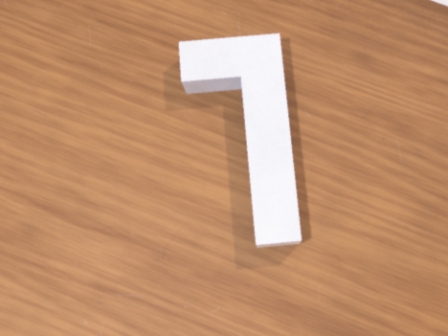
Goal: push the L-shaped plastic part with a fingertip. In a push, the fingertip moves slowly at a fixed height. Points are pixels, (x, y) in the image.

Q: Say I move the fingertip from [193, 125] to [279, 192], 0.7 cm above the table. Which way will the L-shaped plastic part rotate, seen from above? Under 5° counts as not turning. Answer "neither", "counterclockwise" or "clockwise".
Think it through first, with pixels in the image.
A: In the image, it goes mostly right.
The center of mass is at [255, 123].
The push's line passes below the center of mass.
Pushing right, below the center of mass, turns it counterclockwise.
Answer: counterclockwise
